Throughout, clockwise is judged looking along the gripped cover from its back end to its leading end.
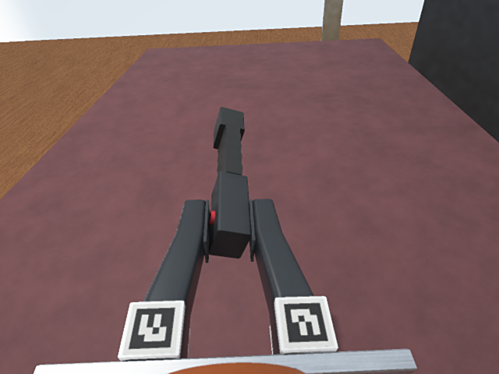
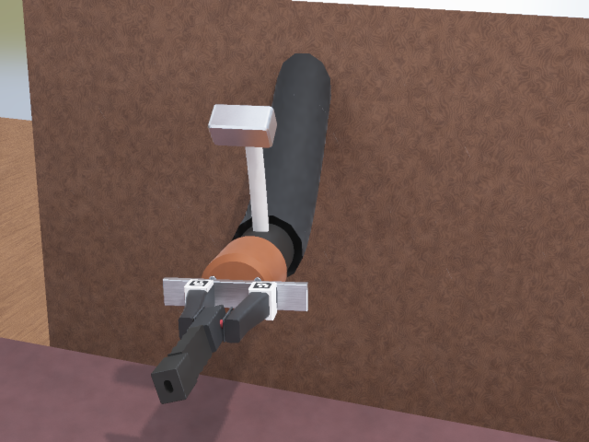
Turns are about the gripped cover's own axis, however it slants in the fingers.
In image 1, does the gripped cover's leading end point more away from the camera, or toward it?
Away
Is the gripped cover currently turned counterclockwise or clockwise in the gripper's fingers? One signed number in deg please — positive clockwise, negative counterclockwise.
15
